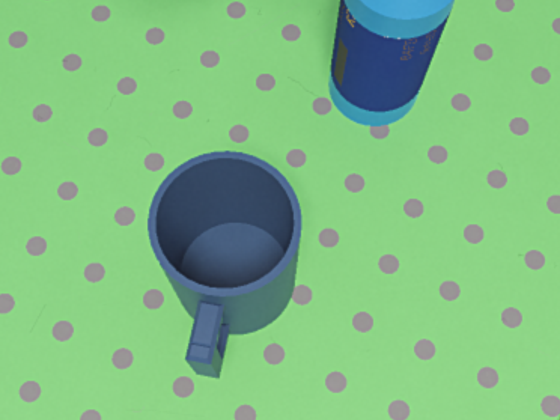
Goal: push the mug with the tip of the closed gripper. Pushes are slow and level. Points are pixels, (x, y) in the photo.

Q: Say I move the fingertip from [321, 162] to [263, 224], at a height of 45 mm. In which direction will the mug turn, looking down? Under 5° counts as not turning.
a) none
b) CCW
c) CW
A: a
